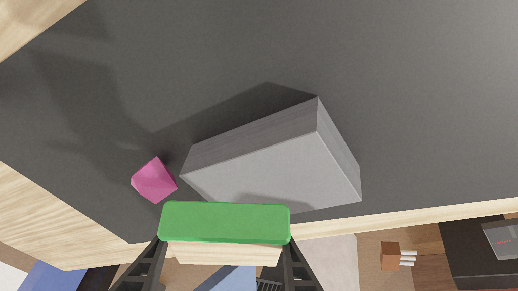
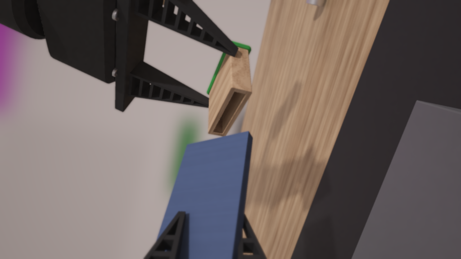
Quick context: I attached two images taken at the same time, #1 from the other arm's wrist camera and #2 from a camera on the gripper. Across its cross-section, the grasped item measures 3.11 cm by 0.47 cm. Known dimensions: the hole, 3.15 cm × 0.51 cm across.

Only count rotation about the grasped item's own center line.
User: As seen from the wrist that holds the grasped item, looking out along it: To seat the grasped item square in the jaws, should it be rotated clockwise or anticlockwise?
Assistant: clockwise
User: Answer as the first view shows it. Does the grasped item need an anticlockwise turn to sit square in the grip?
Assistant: yes
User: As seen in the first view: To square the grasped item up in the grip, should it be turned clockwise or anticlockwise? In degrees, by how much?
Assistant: 28° anticlockwise
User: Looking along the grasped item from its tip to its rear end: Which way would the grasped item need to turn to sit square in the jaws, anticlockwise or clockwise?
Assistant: anticlockwise
